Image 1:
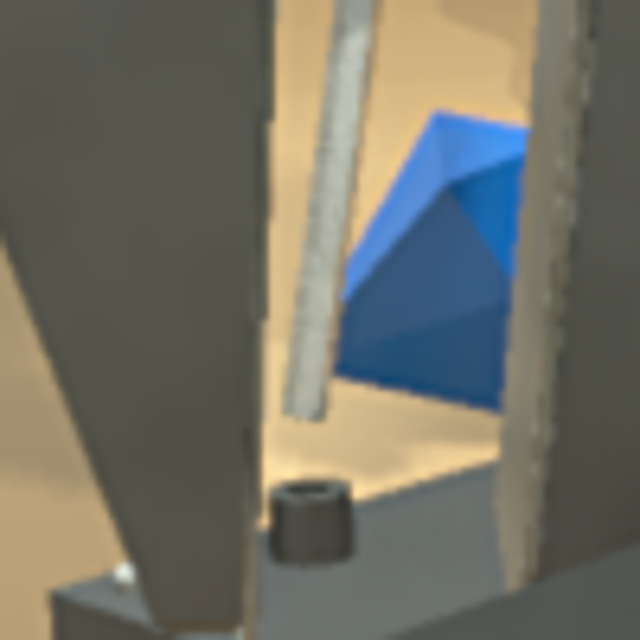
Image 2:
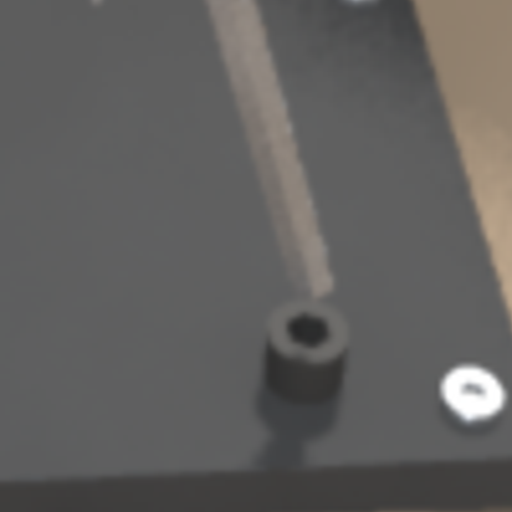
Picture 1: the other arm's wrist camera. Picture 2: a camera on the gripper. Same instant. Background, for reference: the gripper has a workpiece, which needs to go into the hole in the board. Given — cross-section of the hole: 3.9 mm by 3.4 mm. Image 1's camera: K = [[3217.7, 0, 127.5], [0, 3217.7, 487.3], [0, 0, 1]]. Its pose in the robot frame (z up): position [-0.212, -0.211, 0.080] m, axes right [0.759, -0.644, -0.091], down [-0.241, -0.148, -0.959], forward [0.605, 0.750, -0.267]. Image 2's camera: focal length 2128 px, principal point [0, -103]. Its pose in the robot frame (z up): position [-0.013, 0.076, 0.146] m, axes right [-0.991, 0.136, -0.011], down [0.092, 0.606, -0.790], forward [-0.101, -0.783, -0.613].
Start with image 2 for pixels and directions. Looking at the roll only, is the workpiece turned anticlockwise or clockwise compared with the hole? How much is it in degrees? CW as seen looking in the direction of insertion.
Unclear from this view: probably between 28° clockwise and 8° anticlockwise. I'd look again from closer, or from another side.

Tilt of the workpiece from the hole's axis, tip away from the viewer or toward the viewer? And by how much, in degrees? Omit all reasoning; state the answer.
Away, 4°

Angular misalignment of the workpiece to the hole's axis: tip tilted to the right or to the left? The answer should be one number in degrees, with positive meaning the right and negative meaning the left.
15
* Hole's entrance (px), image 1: [308, 488]
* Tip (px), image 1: [302, 418]
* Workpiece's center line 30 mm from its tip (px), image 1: [355, 24]
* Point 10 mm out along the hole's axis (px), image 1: [298, 362]
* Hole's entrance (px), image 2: [308, 330]
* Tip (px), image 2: [313, 284]
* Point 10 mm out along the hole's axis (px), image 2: [318, 245]
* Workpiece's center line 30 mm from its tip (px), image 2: [235, 13]
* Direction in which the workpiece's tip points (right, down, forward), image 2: [0.27, 0.75, 0.60]
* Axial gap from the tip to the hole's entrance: 5.5 mm
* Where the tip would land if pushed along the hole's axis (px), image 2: [307, 331]
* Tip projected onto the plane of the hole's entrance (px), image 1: [308, 488]

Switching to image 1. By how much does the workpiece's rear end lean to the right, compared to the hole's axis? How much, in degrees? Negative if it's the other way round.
12

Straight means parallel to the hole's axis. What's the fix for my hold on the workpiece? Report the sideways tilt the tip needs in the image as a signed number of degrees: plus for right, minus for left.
12°
